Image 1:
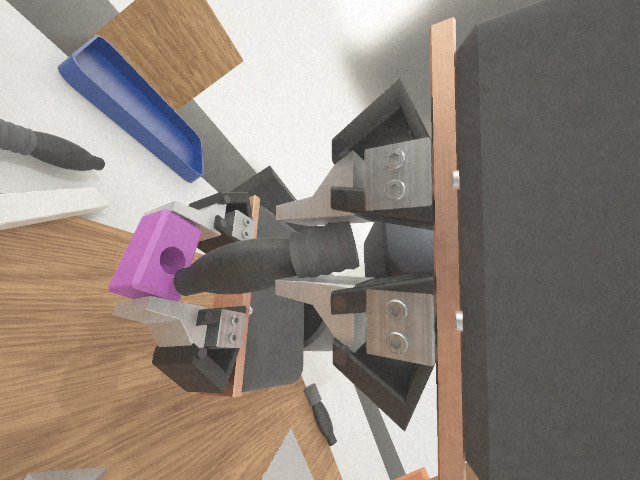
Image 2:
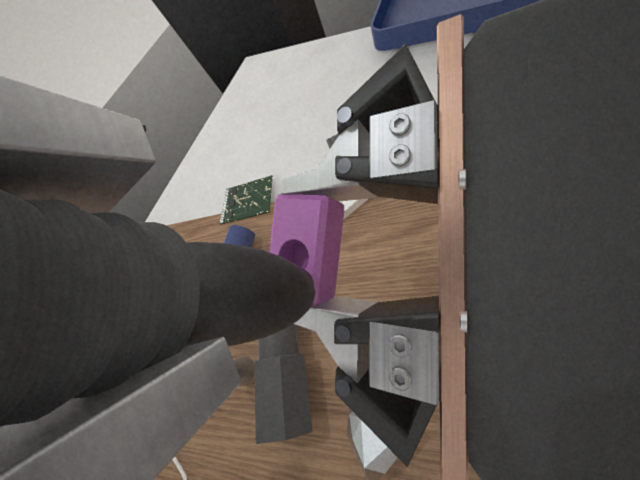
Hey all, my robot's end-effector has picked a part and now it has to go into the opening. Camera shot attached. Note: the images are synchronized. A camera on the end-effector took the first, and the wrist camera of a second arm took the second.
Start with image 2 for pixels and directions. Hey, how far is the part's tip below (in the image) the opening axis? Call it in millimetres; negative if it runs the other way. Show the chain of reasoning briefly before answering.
Tip at [296, 286], opening at [293, 257]
Gap along the axis ≈ 3.8 mm
Pushed straight in, it lands at [303, 284]
Its miss has a component of 28.6 px down in the image
Scale that way ≈ 3.05 px/mm
Offset = 28.6 / 3.05 = 9.4 mm
Answer: 9.4
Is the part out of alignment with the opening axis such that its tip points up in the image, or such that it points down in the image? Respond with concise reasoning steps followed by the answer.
Tip at [296, 286]
50 mm back along its center line: [144, 296]
If it were straight, that would be at [102, 334]
The difference has a component of 33.4 px up in the image
At about 7.68 px/mm, that's 33.4 / 7.68 = 4.3 mm
Its back end leans asin(4.3 / 50) = 5° that way, so its tip points down in the image
Answer: down
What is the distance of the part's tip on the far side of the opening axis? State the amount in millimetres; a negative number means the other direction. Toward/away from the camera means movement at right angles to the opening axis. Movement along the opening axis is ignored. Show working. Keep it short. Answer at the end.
Image 2: tip at [296, 286], opening at [293, 257]
Image 1: tip at [183, 282], opening at [173, 260]
Let g be the gap along the axis, d the offset away from image 2's camera, and s the offset downward in image 2
s ≈ 9.4 mm
In image 2 it looks -0.8 mm out along the axis: 0.55 g + 0.83 d - 0.08 s = -0.8
In image 1 it looks 1.7 mm out along the axis: 0.62 g - 0.74 d - 0.27 s = 1.7
Solving: g = 3.8 mm, d = -2.6 mm
Answer: -2.6
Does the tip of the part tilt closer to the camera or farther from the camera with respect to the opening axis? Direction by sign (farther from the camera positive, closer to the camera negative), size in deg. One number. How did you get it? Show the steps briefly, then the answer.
Tip at [296, 286]
50 mm back along its center line: [144, 296]
If it were straight, that would be at [102, 334]
The difference has a component of 35.8 px closer to the camera
At about 4.05 px/mm, that's 35.8 / 4.05 = 8.8 mm
Its back end leans asin(8.8 / 50) = 10° that way, so its tip points farther from the camera
Answer: 10
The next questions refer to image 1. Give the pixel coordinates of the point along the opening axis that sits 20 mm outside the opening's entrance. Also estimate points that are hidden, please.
[208, 252]
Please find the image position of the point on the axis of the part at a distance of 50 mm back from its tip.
[295, 256]
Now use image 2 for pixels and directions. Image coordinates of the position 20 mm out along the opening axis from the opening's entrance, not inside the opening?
[251, 259]
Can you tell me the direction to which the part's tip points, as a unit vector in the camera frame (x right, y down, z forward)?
[0.30, 0.15, 0.94]
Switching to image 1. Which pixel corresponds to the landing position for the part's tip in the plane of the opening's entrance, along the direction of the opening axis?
[177, 283]
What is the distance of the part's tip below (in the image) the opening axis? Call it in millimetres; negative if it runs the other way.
9.7
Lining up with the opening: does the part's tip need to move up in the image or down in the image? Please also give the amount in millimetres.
up, 9.7 mm
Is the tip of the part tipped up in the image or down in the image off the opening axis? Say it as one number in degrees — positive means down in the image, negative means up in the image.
2
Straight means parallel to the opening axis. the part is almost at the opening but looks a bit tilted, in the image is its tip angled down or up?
its tip is angled down.
